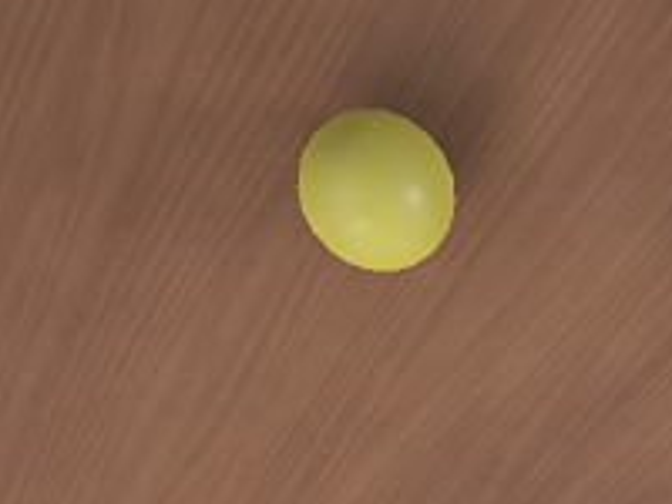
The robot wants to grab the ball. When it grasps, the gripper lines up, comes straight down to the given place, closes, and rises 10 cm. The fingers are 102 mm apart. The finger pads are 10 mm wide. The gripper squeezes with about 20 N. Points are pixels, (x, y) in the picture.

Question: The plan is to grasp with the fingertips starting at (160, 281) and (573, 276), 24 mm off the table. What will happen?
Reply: A finger catches its edge, and pushes it aside.
